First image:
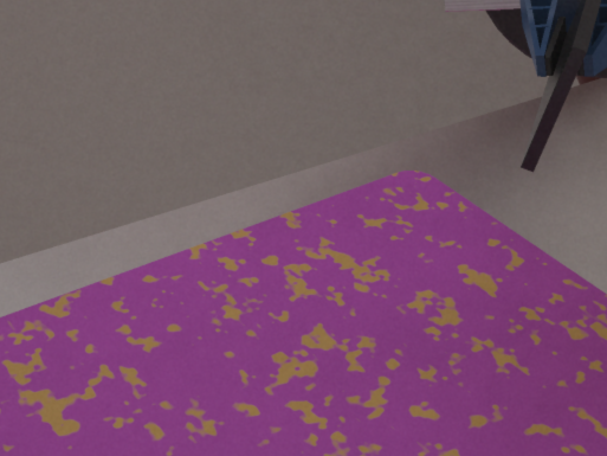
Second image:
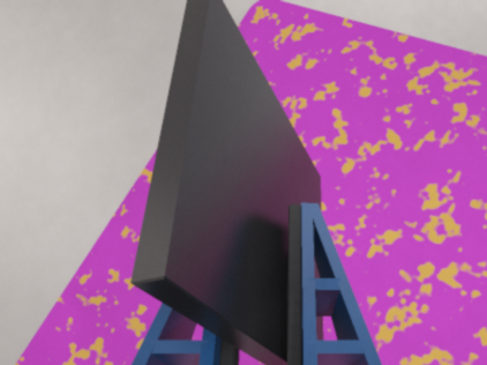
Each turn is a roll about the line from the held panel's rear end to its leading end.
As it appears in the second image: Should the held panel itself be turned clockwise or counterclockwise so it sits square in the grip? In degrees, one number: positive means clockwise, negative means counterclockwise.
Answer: +23.8
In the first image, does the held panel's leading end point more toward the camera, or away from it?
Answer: Toward
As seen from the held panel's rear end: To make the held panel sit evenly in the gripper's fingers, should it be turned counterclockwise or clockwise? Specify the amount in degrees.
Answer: Clockwise, 23.8°
